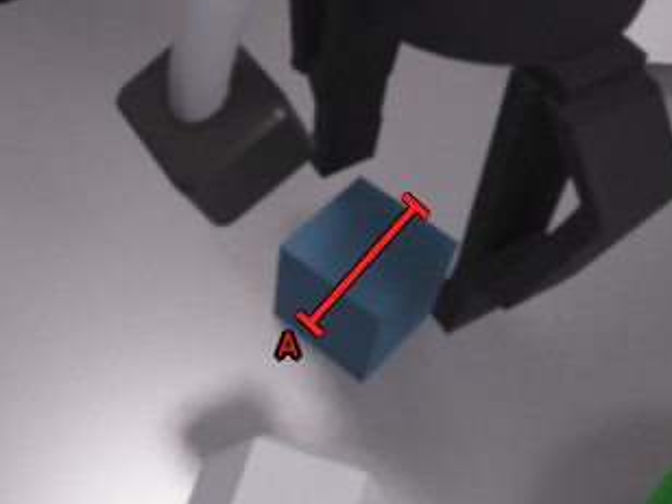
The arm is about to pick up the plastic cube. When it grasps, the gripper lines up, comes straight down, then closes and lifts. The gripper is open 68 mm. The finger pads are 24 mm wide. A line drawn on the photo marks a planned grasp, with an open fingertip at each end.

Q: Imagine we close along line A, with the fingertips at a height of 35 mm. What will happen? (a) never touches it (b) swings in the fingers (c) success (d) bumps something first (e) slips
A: c
